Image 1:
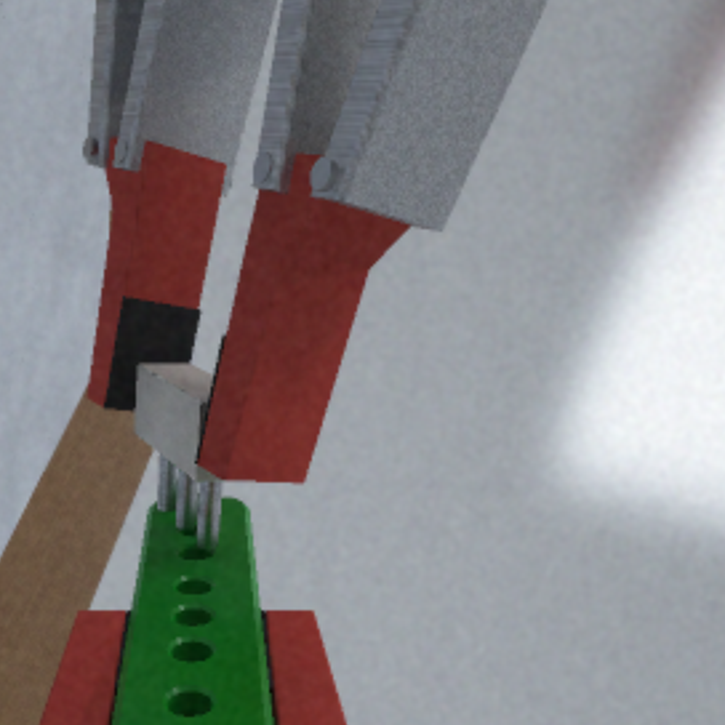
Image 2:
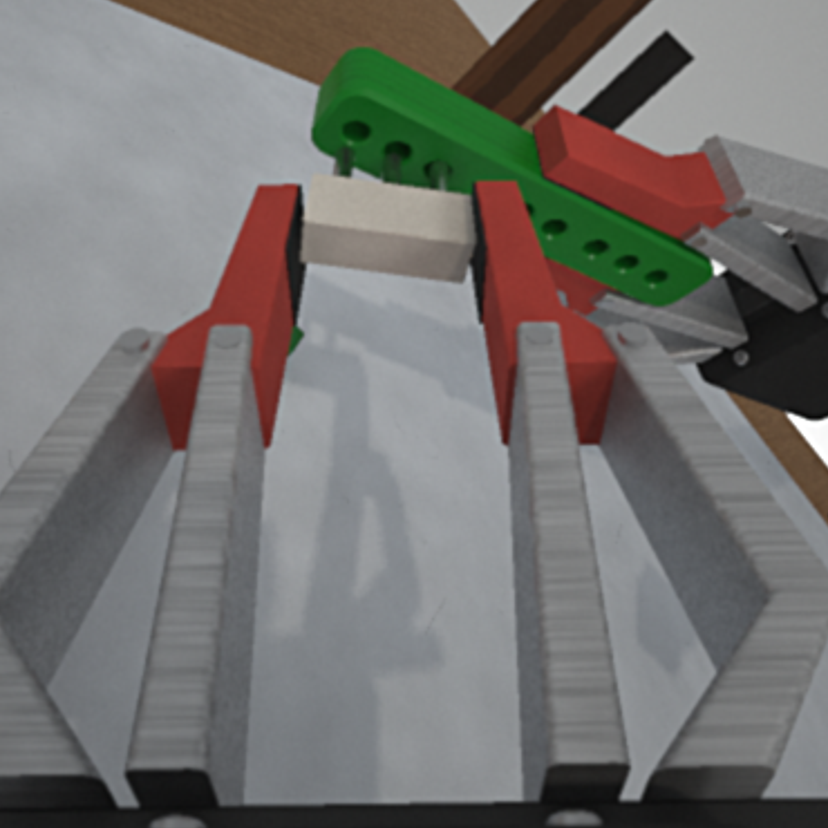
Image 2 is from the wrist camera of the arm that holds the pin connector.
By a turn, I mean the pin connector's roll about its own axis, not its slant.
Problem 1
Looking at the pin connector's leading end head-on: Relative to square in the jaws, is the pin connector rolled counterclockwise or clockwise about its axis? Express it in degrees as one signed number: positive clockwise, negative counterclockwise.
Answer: -9
